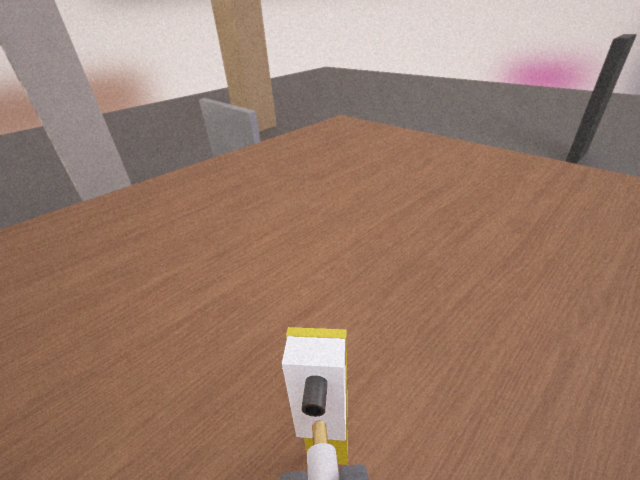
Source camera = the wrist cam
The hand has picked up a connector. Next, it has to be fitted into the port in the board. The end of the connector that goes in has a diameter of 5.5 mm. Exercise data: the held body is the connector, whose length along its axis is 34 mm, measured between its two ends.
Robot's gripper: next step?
Tilt the connector's rear end 9.3° left and 10.8° away from the camera, pivoting on its tip. Shift the connector 2.7 mm left and 2.6 mm towards the camera. Then slide it straight in.
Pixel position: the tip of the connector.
(319, 423)
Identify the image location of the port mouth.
(313, 410)
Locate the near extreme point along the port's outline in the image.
(313, 406)
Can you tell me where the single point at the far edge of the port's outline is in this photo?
(312, 414)
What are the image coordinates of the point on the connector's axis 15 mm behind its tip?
(322, 464)
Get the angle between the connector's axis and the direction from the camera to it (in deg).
54.4°
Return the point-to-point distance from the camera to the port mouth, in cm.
14.5 cm
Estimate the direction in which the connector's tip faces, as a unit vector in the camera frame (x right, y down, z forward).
[-0.08, -0.43, 0.90]
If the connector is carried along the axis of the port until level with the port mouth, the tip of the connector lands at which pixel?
(319, 414)
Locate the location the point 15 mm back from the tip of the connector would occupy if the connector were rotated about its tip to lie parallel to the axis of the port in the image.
(314, 468)
